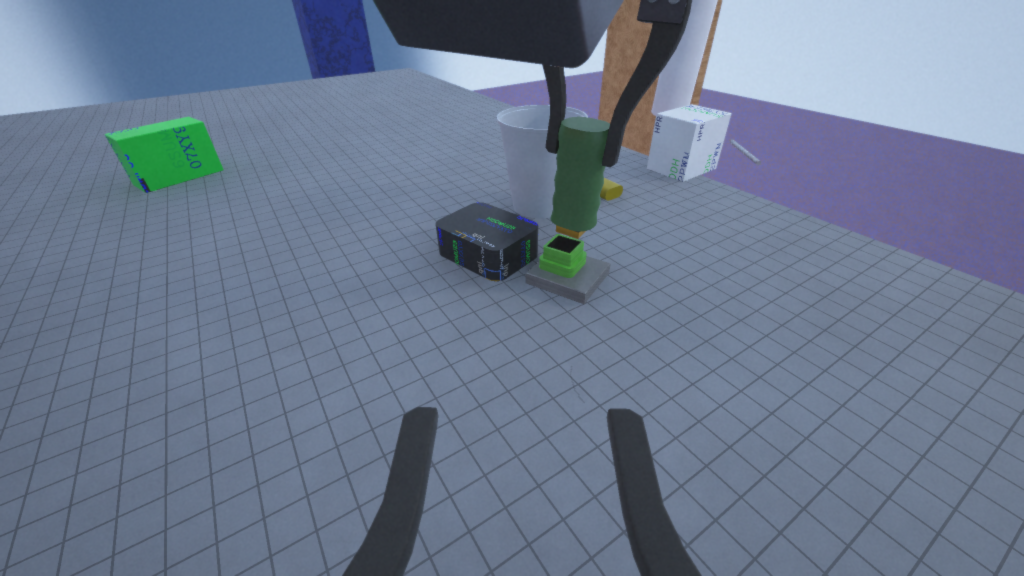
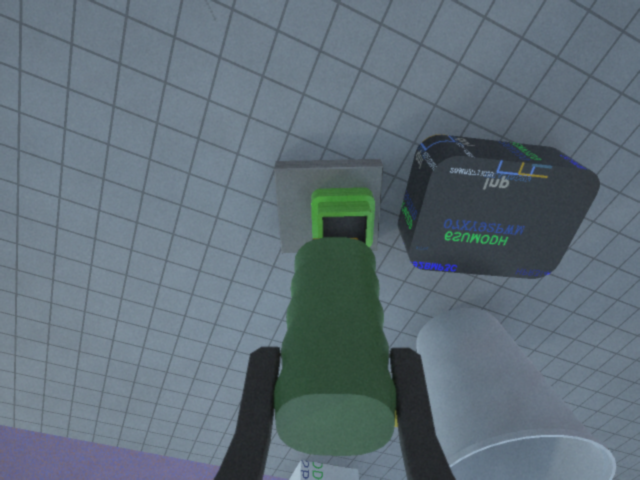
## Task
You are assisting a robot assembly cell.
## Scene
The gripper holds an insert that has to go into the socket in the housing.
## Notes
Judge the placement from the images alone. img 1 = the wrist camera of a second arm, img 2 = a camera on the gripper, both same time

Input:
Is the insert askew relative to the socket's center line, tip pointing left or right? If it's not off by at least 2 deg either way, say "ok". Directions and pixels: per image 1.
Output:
left
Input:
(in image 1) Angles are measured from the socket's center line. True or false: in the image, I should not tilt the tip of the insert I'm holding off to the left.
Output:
True
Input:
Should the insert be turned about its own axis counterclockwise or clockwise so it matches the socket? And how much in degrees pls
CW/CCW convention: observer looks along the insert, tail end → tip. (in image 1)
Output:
0 deg
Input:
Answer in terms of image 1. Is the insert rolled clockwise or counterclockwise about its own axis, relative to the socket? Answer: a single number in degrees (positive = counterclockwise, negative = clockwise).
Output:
0
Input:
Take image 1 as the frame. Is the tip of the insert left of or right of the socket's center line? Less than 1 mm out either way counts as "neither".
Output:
right
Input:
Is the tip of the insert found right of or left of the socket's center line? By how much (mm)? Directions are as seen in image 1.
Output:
4.0 mm right
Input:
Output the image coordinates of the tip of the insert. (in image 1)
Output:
[572, 230]
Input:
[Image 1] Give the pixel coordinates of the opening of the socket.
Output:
[563, 244]
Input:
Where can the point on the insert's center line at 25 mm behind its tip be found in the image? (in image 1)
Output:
[578, 187]
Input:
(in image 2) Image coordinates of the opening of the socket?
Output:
[344, 235]
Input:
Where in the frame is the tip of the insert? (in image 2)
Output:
[335, 255]
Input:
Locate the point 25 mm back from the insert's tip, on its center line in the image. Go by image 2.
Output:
[335, 311]
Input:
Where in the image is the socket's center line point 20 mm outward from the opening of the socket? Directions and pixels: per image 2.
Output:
[349, 272]
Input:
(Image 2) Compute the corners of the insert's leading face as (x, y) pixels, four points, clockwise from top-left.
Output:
[313, 238], [356, 238], [355, 272], [315, 272]
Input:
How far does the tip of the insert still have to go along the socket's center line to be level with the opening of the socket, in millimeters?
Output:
8.5 mm
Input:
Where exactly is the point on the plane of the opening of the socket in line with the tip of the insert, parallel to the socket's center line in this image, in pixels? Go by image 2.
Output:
[333, 240]
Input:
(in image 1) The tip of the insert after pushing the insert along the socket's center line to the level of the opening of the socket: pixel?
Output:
[571, 244]
